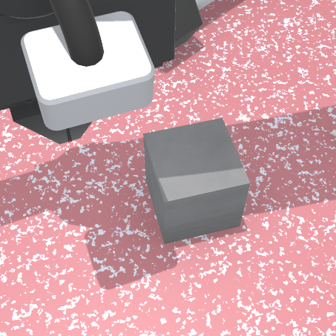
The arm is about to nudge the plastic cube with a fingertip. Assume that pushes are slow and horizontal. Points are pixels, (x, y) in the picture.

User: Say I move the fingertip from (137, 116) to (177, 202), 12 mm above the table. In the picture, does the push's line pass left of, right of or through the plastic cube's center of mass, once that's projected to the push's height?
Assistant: Left of it

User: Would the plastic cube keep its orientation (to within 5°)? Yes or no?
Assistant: No
